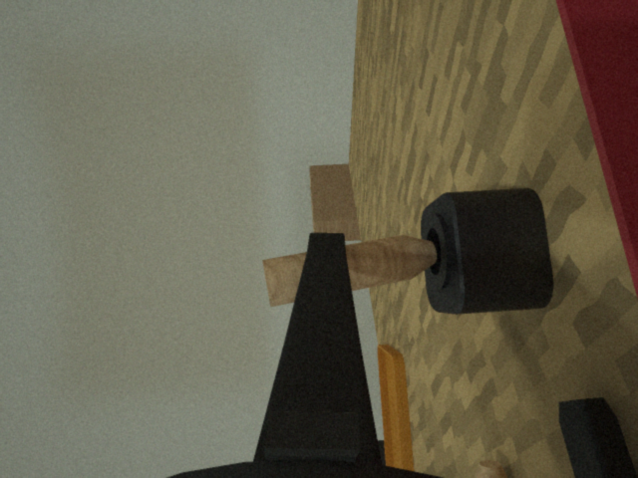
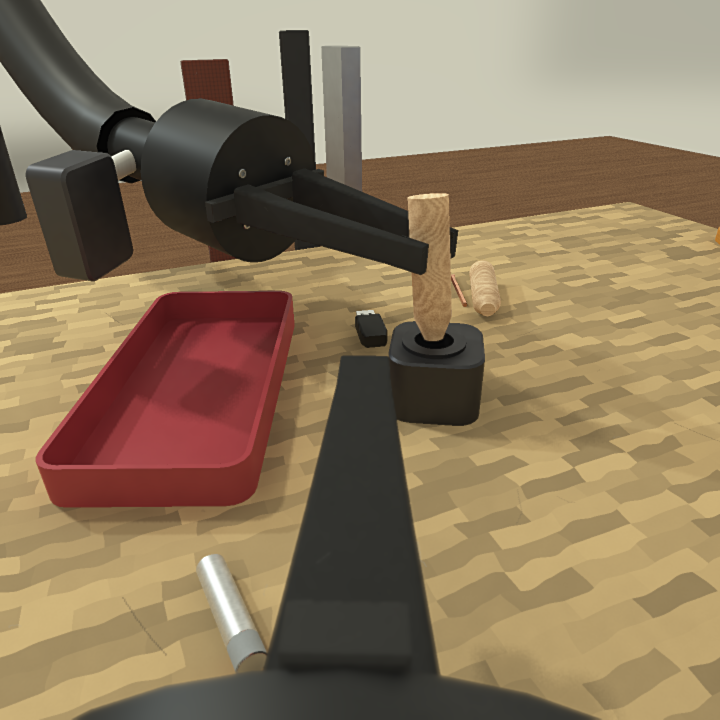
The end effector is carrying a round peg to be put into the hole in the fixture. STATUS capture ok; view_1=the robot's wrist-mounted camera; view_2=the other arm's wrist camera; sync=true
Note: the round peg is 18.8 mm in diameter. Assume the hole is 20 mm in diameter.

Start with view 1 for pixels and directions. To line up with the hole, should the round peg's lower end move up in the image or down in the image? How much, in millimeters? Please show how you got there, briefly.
Leading end at (431, 252), hole at (433, 251)
Gap along the axis ≈ 0.9 mm
Pushed straight in, it lands at (433, 252)
Its miss has a component of 0.6 px down in the image
Scale that way ≈ 2.39 px/mm
Offset = 0.6 / 2.39 = 0.3 mm
=> Up, 0.3 mm
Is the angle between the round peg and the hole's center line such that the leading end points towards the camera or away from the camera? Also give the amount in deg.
Away, 6°
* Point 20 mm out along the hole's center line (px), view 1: (386, 254)
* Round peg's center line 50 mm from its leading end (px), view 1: (314, 274)
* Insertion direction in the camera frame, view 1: [1.00, -0.06, 0.04]
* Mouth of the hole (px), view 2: (434, 339)
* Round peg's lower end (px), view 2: (433, 337)
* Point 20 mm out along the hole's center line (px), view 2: (436, 303)
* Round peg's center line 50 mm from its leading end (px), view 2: (429, 238)
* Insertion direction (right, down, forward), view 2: [0.02, 0.87, 0.50]
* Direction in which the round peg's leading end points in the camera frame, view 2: [0.08, 0.93, 0.37]
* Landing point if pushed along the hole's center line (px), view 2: (433, 339)
